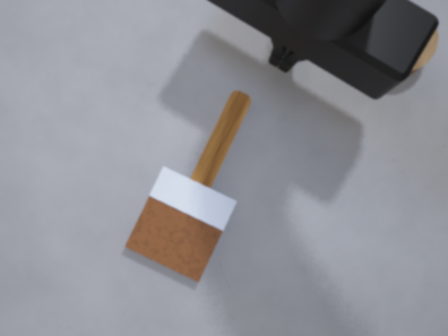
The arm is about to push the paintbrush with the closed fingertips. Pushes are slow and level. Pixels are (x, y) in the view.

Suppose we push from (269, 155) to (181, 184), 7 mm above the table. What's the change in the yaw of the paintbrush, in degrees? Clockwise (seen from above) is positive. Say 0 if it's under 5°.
-24
